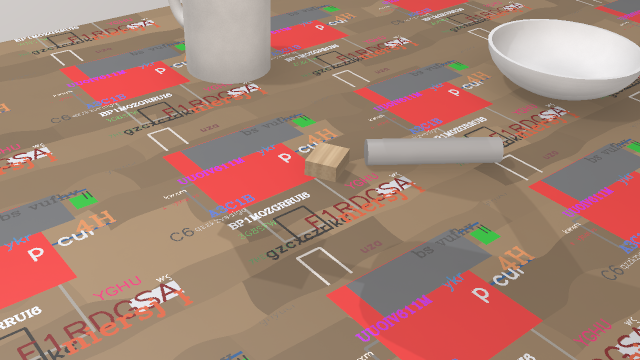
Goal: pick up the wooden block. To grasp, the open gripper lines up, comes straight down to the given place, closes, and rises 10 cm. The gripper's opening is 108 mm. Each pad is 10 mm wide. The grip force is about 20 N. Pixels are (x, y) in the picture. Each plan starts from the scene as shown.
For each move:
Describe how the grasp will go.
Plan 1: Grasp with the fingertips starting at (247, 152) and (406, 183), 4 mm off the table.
It's held firmly, and lifts cleanly.
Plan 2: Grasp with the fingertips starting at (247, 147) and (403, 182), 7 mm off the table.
It's held firmly, and lifts cleanly.
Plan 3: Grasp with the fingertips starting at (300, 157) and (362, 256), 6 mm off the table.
A finger catches its edge, and pushes it aside.
